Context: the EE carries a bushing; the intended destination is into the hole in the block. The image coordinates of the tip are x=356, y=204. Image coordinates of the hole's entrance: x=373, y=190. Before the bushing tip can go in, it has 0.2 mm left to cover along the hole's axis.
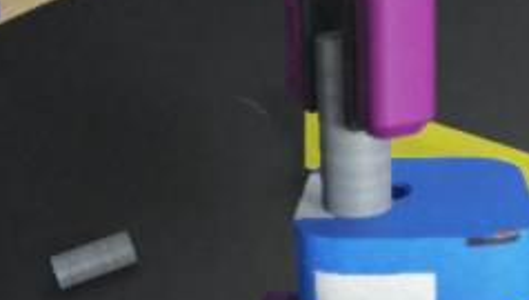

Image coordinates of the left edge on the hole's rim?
x=339, y=191
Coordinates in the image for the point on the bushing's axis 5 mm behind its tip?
x=355, y=165
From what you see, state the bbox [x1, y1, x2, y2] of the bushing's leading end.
[321, 193, 391, 217]
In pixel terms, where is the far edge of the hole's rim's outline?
x=373, y=179
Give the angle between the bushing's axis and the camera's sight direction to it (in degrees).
70°
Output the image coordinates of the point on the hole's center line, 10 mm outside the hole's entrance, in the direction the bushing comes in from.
x=371, y=114
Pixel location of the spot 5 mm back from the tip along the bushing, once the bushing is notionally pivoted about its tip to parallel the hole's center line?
x=355, y=165
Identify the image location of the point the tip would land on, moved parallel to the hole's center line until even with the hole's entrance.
x=356, y=206
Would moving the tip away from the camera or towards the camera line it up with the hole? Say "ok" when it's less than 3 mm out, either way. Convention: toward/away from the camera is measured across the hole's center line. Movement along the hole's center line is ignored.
away
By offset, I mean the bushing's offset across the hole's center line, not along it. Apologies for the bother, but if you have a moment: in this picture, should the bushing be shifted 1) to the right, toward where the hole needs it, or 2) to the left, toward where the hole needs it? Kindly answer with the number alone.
1
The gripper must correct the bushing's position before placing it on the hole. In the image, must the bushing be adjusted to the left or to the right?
To the right
